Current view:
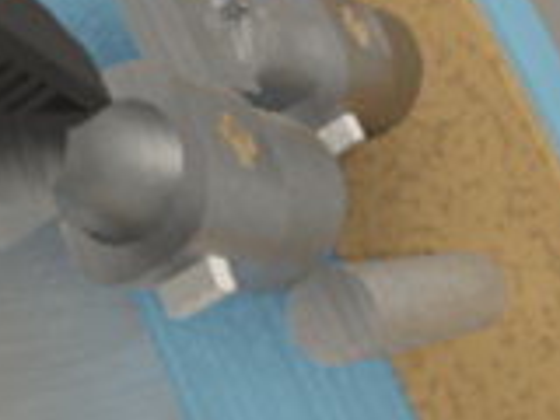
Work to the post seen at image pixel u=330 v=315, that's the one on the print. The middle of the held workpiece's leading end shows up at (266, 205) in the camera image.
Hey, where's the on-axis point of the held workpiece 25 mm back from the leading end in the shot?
(166, 182)

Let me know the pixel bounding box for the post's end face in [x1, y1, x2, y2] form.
[286, 265, 377, 366]

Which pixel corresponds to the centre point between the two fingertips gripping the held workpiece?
(9, 143)

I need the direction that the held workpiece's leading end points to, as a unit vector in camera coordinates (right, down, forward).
[0.57, 0.16, 0.80]

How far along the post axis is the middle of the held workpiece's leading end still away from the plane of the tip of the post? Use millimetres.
4 mm

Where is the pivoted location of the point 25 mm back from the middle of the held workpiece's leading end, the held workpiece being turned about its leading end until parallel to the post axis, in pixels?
(177, 206)

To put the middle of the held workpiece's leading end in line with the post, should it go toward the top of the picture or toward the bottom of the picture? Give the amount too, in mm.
down, 17 mm

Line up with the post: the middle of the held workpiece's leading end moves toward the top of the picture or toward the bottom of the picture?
down

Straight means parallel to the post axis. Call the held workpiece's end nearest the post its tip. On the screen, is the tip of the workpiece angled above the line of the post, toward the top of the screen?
No

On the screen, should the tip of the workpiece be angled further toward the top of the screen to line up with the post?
Yes

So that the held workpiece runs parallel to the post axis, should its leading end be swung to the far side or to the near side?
far side

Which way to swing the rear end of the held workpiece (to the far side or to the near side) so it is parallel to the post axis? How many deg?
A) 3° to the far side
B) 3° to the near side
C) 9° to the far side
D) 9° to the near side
B

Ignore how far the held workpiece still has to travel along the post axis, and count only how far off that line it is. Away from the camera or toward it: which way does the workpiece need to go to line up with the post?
toward

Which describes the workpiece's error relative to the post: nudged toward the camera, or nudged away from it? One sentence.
It's nudged away from the camera.
